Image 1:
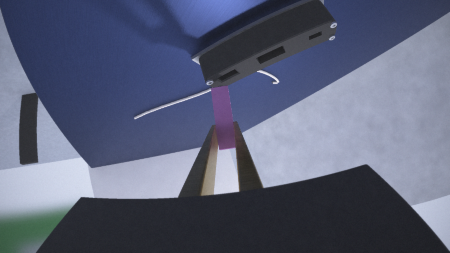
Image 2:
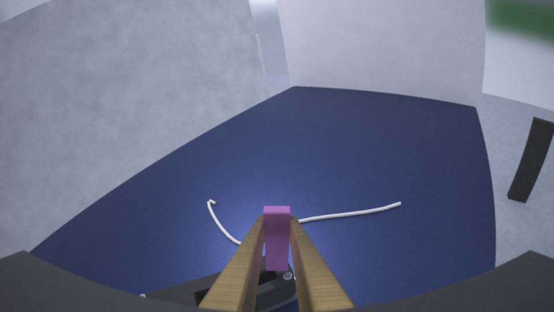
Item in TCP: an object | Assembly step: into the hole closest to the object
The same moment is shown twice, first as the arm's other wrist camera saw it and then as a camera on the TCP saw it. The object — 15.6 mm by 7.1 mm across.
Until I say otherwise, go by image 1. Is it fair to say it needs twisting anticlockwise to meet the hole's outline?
Yes
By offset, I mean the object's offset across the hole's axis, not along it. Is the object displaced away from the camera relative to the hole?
Yes
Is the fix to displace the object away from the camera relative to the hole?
No
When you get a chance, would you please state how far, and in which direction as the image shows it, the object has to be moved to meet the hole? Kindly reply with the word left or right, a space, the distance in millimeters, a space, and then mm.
right 11 mm
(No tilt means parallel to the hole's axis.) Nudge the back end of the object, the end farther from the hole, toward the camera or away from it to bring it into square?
Toward the camera
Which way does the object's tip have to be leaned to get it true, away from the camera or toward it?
Away
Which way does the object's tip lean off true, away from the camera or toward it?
Toward
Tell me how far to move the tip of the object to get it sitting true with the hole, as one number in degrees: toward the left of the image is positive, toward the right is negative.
10°
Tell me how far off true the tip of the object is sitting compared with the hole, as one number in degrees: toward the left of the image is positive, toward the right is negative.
-10°
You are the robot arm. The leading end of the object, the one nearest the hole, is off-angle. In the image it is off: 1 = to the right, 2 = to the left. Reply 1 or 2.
1
